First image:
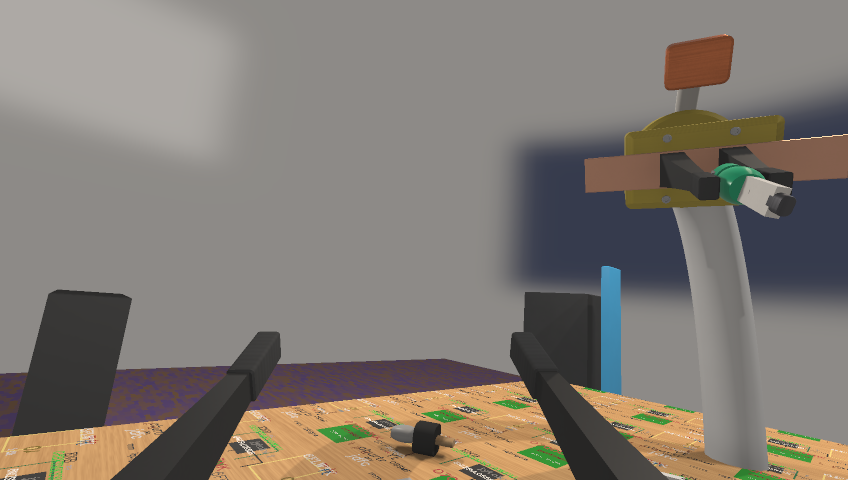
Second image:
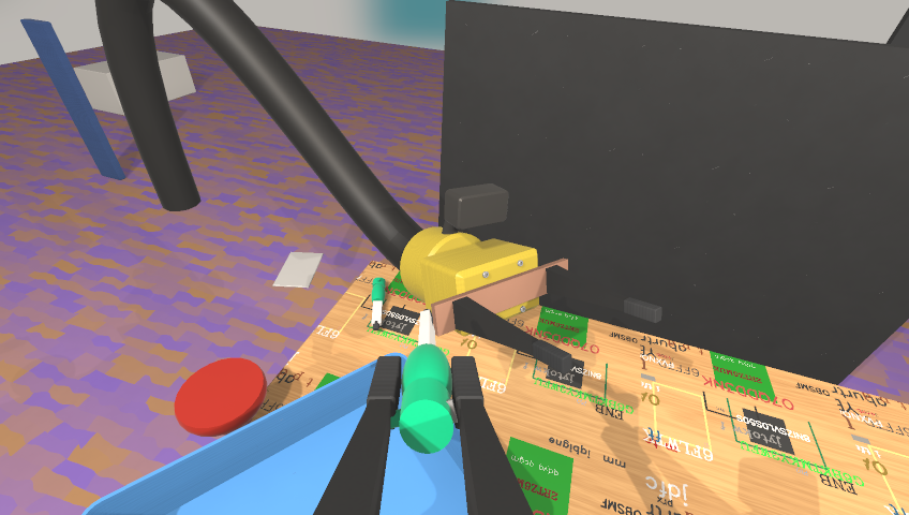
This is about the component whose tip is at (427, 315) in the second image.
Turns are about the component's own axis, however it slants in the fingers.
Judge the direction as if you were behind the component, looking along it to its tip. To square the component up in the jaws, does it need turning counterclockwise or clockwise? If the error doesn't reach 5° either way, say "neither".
clockwise

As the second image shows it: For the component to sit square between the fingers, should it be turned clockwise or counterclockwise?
clockwise

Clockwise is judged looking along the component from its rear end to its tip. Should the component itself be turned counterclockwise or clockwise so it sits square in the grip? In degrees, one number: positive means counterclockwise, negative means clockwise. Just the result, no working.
-15

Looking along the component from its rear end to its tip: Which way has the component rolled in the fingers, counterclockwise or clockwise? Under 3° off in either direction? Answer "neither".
counterclockwise
